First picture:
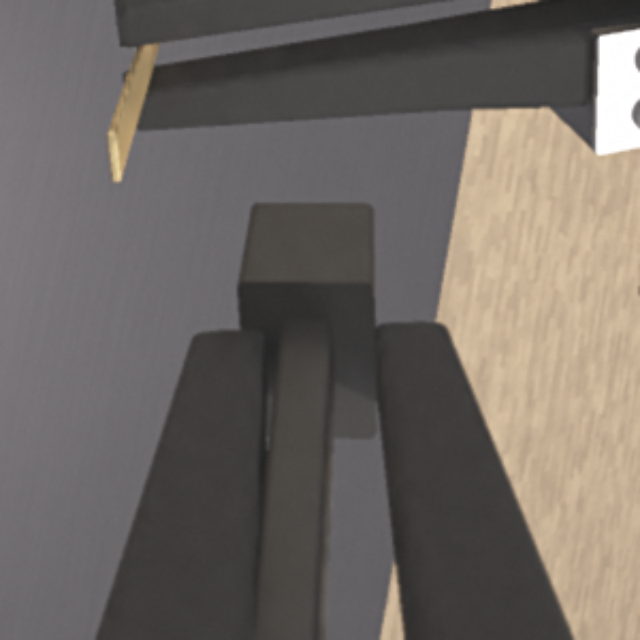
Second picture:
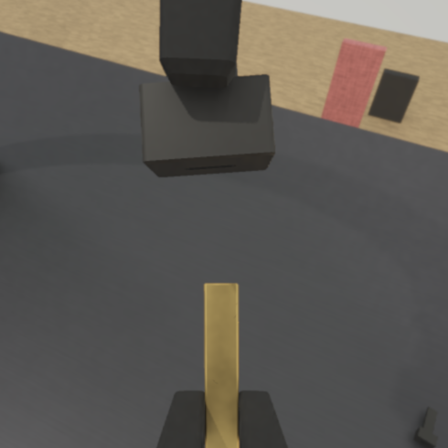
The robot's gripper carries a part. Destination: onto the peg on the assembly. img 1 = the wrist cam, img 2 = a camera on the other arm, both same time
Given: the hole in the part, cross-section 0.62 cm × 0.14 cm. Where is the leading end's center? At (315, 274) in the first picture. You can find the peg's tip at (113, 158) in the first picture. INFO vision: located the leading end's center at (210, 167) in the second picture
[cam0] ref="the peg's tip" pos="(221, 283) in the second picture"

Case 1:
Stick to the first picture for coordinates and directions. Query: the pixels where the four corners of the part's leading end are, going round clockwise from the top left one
(250, 199), (374, 200), (376, 345), (260, 343)
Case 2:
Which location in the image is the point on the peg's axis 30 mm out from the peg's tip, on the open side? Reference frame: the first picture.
(38, 397)
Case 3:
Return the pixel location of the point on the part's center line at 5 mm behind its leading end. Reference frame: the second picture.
(208, 126)
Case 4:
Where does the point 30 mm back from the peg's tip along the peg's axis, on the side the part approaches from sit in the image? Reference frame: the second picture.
(220, 104)
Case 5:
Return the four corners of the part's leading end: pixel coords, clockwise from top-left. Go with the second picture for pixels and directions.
(141, 163), (276, 154), (267, 170), (157, 178)
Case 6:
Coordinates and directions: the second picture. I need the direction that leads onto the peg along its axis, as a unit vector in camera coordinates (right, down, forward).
[0.01, 1.00, 0.01]
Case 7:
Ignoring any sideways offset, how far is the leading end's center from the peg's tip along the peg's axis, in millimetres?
18 mm
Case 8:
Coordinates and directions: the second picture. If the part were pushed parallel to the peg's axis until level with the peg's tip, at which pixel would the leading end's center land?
(211, 313)
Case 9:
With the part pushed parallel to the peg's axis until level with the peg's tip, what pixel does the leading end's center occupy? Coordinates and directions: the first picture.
(310, 157)
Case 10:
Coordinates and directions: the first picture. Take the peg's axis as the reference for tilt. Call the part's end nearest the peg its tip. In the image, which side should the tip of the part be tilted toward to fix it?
Left
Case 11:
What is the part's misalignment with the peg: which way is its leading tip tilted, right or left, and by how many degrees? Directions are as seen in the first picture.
Right, 4 degrees
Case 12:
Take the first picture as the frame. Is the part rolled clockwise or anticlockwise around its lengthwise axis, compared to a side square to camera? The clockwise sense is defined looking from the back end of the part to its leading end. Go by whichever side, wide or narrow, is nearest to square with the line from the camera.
anticlockwise
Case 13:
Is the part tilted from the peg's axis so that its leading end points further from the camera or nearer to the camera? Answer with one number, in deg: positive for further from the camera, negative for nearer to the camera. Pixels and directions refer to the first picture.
-4
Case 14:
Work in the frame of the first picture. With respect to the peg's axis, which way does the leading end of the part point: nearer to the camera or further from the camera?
nearer
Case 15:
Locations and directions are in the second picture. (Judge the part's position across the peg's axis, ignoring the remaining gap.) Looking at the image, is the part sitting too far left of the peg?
Yes
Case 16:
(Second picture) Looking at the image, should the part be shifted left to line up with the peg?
No
